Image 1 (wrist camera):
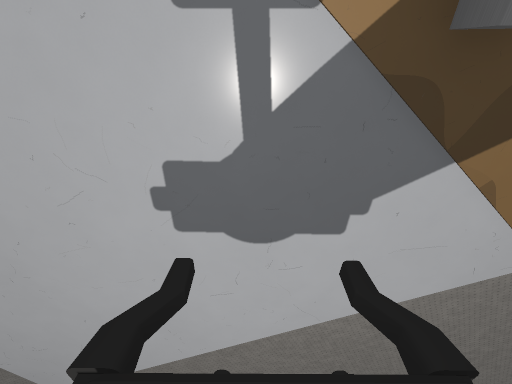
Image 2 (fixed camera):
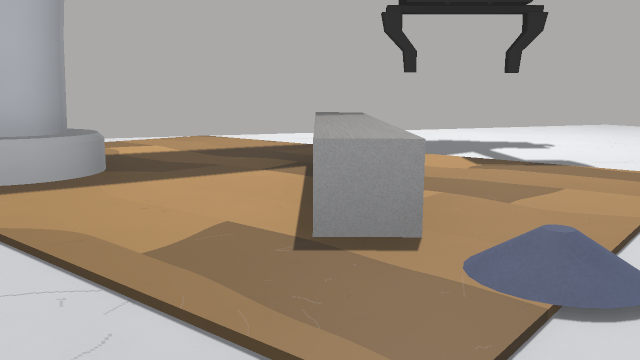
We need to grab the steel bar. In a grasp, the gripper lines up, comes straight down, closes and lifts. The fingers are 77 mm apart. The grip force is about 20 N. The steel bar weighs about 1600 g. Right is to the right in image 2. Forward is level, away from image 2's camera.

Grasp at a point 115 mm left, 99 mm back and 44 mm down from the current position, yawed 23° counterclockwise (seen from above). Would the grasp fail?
Yes
